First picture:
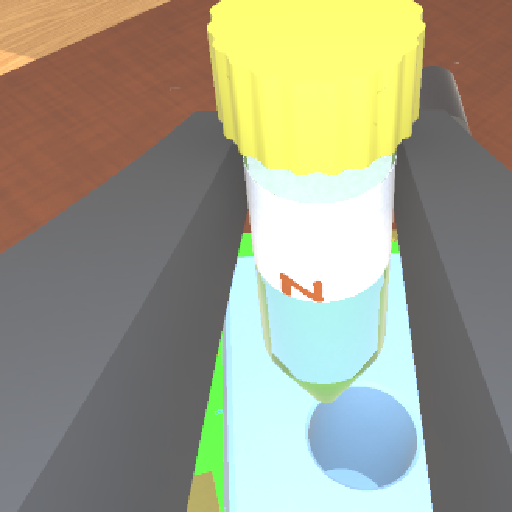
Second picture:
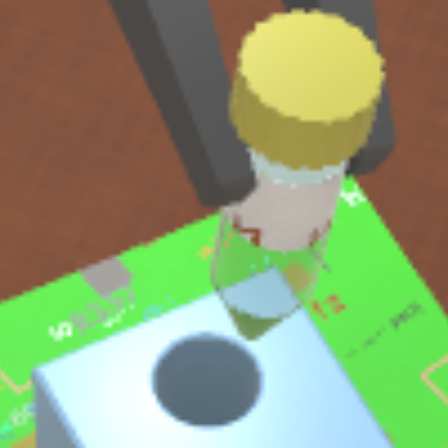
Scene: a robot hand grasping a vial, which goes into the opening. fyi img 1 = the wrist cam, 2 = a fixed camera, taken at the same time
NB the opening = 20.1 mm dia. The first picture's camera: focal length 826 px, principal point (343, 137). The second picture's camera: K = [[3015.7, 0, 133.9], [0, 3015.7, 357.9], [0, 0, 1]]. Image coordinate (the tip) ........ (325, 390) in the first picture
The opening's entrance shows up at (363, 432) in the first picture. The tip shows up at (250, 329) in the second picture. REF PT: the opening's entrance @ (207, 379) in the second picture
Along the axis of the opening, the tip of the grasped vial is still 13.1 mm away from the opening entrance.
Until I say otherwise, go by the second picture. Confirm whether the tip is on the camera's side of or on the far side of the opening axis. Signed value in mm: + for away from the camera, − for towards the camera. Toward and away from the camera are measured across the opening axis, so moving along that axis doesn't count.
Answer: +3
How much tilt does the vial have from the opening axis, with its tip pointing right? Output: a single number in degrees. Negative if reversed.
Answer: -6
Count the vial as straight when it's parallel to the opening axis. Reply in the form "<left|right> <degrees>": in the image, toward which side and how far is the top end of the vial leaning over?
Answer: right 6
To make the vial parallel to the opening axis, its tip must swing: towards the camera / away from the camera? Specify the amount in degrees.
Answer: Away, 3 deg
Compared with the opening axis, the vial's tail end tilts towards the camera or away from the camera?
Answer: Away
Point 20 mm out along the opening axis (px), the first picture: (378, 371)
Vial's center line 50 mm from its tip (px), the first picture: (320, 181)
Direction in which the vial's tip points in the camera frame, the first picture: [0.00, 0.75, 0.66]
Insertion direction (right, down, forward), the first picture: [-0.11, 0.75, 0.66]
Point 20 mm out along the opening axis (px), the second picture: (209, 321)
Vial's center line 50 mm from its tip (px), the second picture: (289, 161)
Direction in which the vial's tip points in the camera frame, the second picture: [-0.10, 0.57, 0.81]
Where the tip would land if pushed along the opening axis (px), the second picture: (248, 367)
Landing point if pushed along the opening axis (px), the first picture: (318, 429)
